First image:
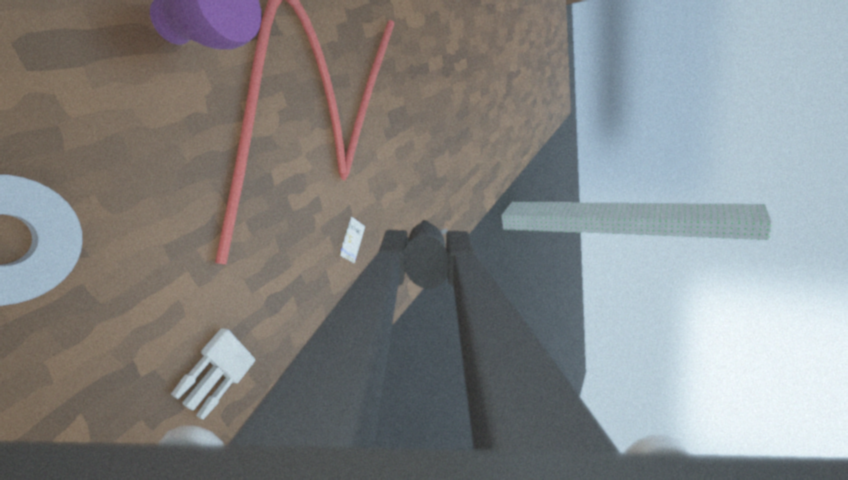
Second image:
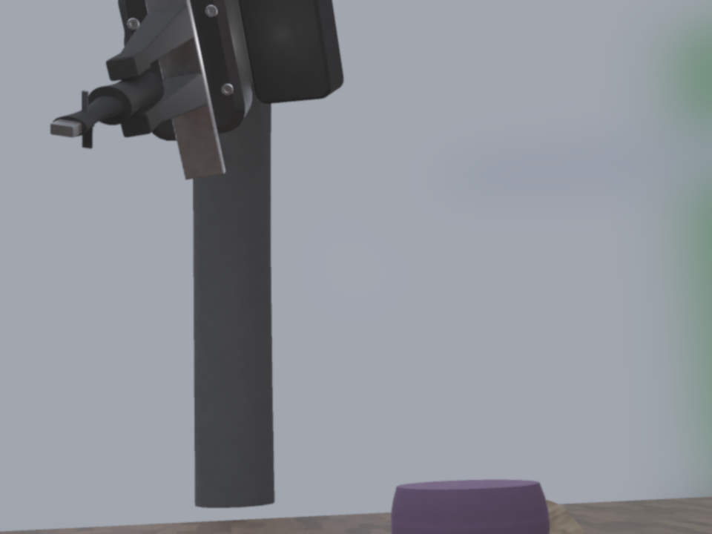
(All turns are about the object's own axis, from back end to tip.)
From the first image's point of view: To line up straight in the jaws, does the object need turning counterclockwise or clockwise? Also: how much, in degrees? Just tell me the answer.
clockwise, 16°
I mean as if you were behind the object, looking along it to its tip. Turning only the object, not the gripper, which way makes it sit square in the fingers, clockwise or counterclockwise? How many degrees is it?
clockwise, 16°
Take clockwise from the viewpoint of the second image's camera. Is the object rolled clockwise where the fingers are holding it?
yes
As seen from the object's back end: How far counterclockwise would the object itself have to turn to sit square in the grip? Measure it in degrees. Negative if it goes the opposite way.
-16
